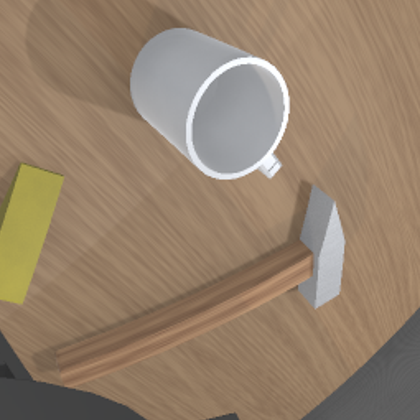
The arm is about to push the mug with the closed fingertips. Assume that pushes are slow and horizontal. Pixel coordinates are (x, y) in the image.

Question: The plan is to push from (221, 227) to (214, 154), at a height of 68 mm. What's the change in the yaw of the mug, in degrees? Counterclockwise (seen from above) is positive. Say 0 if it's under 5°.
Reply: -11
